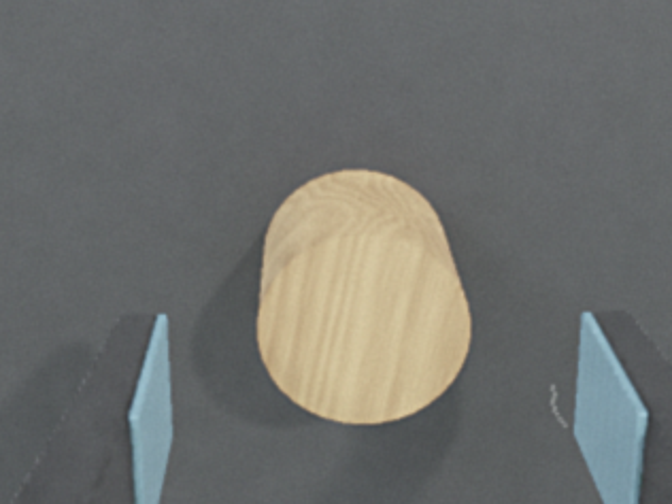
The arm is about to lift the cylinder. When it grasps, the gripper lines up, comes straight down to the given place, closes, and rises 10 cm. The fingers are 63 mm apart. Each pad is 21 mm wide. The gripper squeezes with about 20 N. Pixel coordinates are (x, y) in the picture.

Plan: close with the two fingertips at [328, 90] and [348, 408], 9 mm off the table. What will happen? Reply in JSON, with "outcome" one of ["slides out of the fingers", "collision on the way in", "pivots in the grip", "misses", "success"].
{"outcome": "success"}
